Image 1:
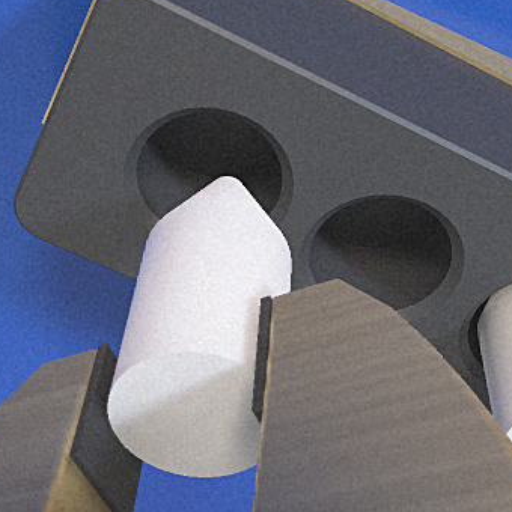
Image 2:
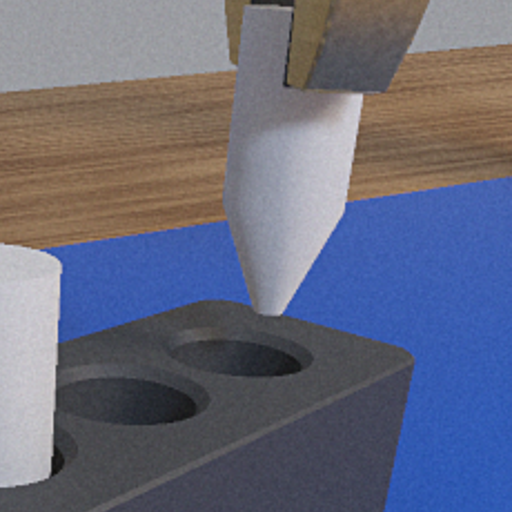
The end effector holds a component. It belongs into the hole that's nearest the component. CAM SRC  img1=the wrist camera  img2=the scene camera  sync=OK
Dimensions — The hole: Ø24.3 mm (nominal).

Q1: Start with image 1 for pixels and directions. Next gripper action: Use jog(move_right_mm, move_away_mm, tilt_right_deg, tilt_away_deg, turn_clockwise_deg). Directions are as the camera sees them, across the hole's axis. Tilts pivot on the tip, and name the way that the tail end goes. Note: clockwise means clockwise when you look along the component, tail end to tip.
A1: jog(-3.2, 5.4, 0, 0, 0)
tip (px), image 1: [227, 190]
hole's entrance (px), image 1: [207, 184]
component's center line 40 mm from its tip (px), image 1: [202, 367]
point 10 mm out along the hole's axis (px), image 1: [202, 218]
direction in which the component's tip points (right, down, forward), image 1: [0.10, -0.64, 0.76]
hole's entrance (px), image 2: [237, 350]
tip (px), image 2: [267, 311]
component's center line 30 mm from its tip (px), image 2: [292, 134]
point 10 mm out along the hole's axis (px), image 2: [243, 298]
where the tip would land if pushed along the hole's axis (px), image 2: [261, 360]
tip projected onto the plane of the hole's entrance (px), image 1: [231, 159]
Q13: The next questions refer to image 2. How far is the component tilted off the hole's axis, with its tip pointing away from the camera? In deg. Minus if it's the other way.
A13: 0
